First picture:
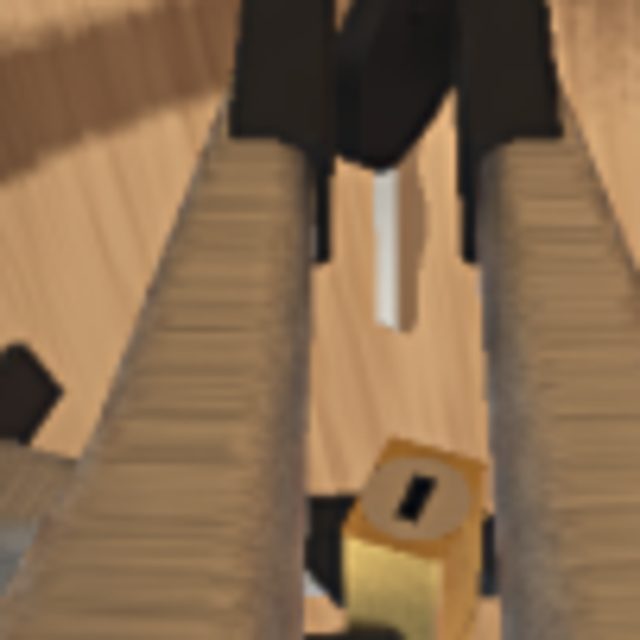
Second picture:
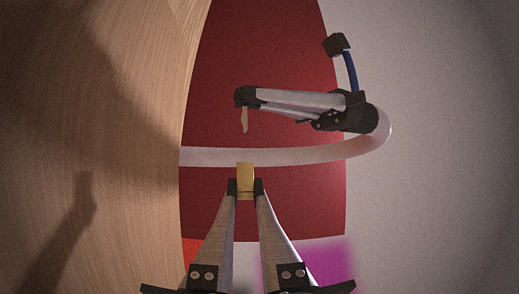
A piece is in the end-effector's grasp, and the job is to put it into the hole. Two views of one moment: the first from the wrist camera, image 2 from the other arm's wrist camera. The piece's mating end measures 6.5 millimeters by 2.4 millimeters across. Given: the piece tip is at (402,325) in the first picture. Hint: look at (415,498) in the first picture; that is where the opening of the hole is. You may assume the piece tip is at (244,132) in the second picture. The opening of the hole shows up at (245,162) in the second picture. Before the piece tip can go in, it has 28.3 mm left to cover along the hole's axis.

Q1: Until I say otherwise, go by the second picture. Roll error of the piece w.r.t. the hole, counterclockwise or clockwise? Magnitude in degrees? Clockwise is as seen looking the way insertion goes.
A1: Can't tell exactly from this view: probably between 20 deg clockwise and 13 deg counterclockwise. A closer look or another angle would help.
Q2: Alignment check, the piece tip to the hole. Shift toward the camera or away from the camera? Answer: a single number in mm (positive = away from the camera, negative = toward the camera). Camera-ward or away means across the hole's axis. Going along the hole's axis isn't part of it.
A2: 2
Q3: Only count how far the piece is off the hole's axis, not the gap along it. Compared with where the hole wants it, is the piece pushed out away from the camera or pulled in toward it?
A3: Pulled in
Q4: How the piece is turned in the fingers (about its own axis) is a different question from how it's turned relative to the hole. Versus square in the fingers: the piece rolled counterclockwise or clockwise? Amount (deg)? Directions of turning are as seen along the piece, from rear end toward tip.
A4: Unclear from this view: probably between 55 deg clockwise and 22 deg clockwise. A closer look or another angle would help.
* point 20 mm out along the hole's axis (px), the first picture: (418,386)
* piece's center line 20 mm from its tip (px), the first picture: (401,186)
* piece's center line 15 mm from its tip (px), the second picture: (244,117)
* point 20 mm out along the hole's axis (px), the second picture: (245,141)
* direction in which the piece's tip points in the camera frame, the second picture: [0.02, 0.99, -0.10]
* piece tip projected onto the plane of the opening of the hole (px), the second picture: (244,162)
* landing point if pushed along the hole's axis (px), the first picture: (399,488)
